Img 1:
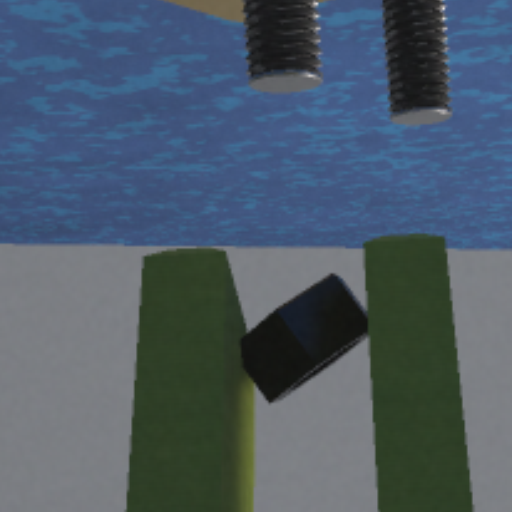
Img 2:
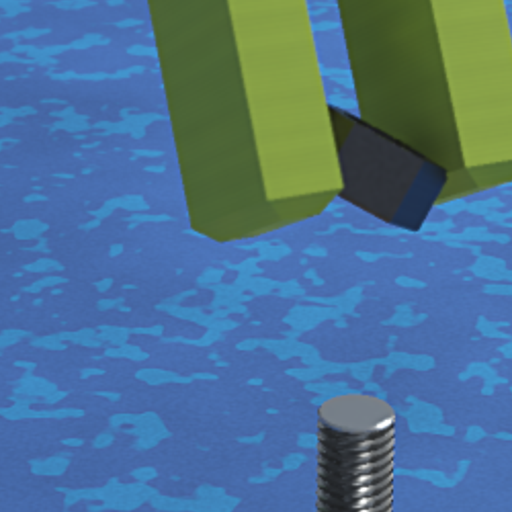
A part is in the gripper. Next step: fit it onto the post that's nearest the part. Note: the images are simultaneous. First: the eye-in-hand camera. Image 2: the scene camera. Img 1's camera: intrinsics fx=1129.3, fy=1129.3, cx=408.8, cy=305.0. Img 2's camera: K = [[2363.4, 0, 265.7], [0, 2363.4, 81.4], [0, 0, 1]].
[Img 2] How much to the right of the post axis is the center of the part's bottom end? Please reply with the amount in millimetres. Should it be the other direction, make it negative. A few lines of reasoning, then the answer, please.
Leading end at (349, 197), post at (356, 411)
Gap along the axis ≈ 23.3 mm
Pushed straight on, it lands at (345, 415)
Its miss has a component of 10.4 px left
Scale that way ≈ 10.07 px/mm
Offset = 10.4 / 10.07 = 1.0 mm
=> -1.0
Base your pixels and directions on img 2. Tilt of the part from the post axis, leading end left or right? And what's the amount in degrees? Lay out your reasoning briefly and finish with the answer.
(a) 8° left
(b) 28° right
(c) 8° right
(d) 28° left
Leading end at (349, 197)
10 mm back along its center line: (400, 105)
If it were straight, that would be at (351, 98)
The difference has a component of 49.1 px right
At about 10.52 px/mm, that's 49.1 / 10.52 = 4.7 mm
Its rear end leans asin(4.7 / 10) = 28° that way, so its leading end points left
=> d
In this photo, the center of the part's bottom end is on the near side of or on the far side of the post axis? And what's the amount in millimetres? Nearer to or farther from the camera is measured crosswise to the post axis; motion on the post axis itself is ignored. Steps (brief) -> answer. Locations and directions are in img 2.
Img 2: leading end at (349, 197), post at (356, 411)
Img 1: leading end at (286, 311), post at (285, 84)
Let g be the gap along the axis, d the offset away from img 2's camera, and s the offset to the right in img 2
s ≈ -1.0 mm
In img 2 it looks 20.3 mm out along the axis: 0.89 g + 0.46 d = 20.3
In img 1 it looks 22.7 mm out along the axis: 0.97 g - 0.23 d + 0.09 s = 22.7
Solving: g = 23.3 mm, d = -0.9 mm
=> near side, 0.9 mm
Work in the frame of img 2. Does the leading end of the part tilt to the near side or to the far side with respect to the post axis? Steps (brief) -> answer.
If it were straight, the part would be seen about 68° from end-on
It's seen about 86° from end-on
Its rear end leans 86 - 68 = 18° to the far side, so its leading end points to the near side
=> near side
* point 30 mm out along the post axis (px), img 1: (303, 375)
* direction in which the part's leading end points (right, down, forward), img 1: [-0.59, -0.81, 0.05]
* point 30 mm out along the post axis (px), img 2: (362, 128)
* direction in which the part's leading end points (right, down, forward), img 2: [-0.48, 0.87, 0.05]
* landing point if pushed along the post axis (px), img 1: (272, 85)
